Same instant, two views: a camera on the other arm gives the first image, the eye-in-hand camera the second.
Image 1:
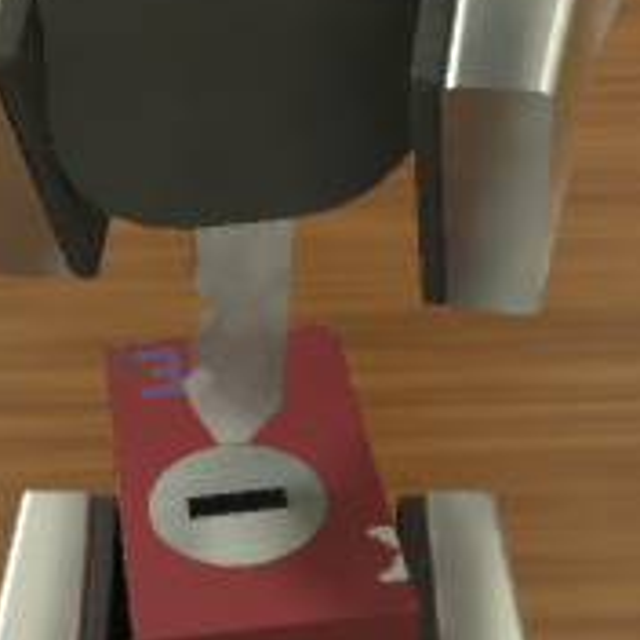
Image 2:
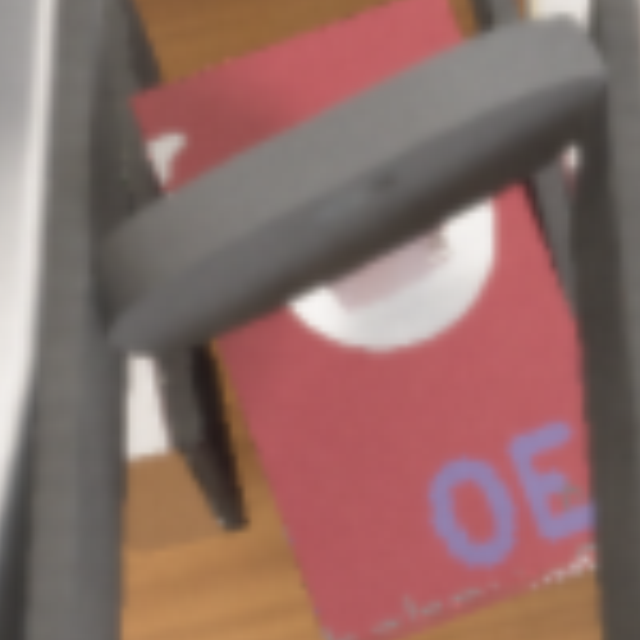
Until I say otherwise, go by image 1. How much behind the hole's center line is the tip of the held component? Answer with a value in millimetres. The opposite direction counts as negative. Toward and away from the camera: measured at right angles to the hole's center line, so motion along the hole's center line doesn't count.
3
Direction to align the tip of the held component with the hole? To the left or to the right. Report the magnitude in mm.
0 mm
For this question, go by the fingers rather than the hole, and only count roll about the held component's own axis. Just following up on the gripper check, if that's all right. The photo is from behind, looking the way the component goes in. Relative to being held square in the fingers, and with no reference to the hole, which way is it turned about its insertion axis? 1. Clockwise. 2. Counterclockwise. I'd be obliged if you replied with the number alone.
2
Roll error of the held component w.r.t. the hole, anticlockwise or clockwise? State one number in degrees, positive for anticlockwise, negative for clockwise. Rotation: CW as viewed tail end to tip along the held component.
6
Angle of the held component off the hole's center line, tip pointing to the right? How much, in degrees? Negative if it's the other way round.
-4
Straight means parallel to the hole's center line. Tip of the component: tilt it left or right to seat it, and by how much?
Right by 4°
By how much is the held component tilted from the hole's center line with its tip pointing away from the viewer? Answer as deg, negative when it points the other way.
-1
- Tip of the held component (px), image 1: (230,434)
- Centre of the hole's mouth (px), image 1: (237,503)
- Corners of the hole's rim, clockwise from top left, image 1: (186,498), (284,486), (289,508), (189,519)
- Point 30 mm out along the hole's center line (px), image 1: (221,136)
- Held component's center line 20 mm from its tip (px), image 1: (238,194)
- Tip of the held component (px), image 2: (398,273)
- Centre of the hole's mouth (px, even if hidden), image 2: (380,234)
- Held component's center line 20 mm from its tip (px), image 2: (371,225)
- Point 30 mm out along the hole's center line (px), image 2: (371,134)
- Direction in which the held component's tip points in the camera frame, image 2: [0.07, 0.23, 0.97]
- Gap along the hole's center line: 4 mm
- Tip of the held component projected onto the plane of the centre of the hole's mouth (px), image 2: (398,283)
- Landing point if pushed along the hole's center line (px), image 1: (232,475)
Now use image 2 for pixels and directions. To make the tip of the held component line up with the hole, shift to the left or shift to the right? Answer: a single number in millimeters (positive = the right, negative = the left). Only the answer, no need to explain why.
-1
